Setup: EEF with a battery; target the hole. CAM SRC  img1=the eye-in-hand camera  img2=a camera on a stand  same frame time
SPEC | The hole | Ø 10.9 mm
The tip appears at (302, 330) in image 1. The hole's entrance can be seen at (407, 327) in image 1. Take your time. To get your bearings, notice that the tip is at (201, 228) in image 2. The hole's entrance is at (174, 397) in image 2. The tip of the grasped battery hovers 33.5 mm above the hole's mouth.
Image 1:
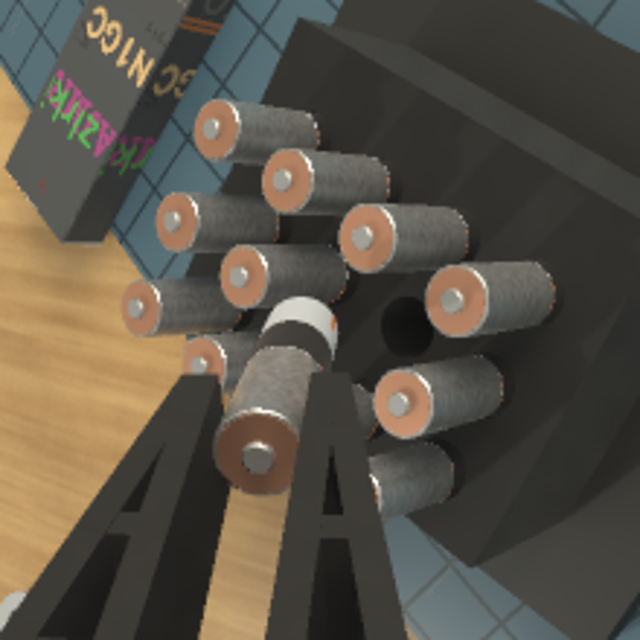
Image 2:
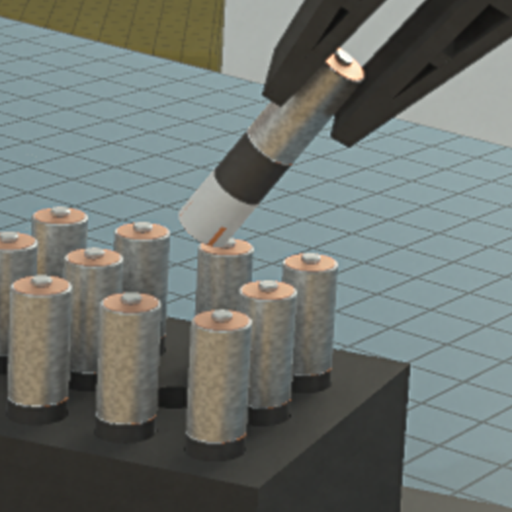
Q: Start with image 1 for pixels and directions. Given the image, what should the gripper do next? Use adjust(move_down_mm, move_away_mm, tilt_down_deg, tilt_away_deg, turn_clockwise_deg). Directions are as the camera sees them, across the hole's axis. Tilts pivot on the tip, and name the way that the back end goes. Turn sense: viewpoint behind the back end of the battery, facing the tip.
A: adjust(1.3, 3.7, -17, 30, 0)
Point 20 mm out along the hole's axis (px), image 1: (338, 335)
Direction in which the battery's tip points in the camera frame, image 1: [0.04, -0.12, 0.99]
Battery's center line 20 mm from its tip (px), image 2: (264, 153)
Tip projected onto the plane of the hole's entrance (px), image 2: (193, 393)
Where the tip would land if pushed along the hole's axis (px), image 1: (424, 317)
